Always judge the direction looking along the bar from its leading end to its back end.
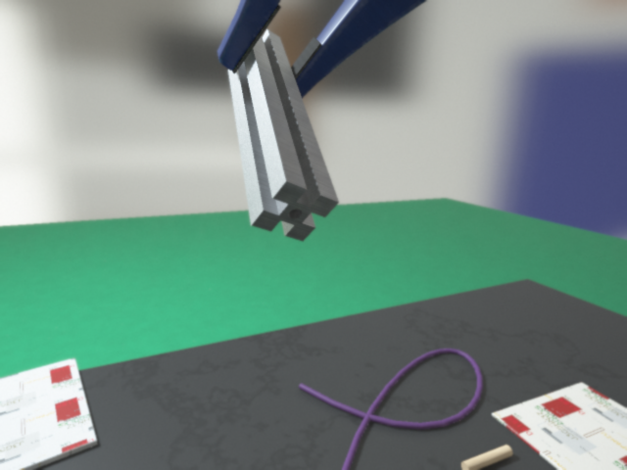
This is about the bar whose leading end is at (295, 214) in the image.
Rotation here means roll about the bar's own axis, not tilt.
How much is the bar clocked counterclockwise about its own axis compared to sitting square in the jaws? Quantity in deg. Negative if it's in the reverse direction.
7
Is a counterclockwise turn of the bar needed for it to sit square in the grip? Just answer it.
No
